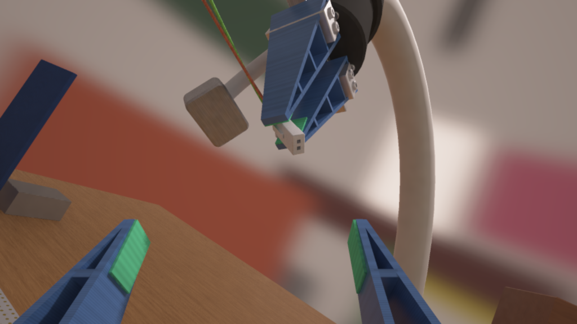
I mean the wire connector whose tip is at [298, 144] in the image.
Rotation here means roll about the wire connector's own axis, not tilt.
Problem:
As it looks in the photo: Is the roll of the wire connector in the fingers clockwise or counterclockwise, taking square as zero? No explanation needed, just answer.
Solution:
clockwise

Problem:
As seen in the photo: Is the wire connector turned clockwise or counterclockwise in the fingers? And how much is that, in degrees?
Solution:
24.9° clockwise

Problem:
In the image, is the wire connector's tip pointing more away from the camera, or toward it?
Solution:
toward

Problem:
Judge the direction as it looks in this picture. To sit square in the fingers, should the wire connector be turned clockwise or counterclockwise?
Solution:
counterclockwise
